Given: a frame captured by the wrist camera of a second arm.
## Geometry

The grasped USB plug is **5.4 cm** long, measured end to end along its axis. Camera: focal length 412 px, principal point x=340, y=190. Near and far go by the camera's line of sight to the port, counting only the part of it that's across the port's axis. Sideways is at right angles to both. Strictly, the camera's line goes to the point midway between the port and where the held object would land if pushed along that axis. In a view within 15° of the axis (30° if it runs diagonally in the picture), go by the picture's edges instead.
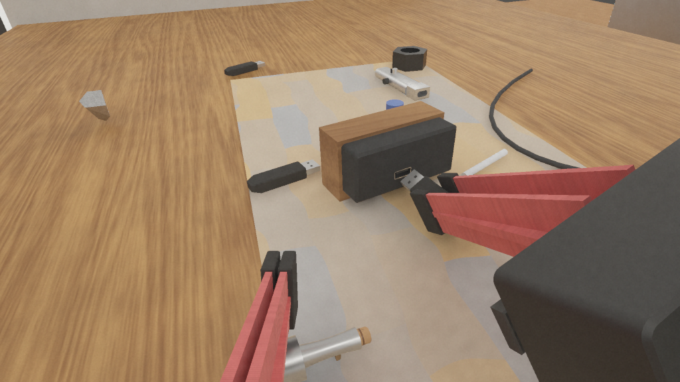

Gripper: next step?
Turn the grasped USB plug 30° clockwise, as seen from its rear end. Then push it straight in.
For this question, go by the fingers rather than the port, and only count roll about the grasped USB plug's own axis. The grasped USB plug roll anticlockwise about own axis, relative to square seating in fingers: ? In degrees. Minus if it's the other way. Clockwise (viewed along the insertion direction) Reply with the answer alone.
16
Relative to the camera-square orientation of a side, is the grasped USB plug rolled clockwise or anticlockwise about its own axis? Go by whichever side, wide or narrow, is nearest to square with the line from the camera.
Clockwise
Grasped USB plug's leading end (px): x=408, y=177
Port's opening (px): x=402, y=173
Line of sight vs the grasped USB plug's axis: 49°
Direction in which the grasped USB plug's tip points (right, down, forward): [-0.47, -0.50, 0.73]
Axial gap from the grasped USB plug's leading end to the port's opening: 5.9 mm
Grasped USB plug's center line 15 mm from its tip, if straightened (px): x=423, y=188
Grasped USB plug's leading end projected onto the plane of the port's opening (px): x=402, y=173
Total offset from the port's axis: 0.0 mm
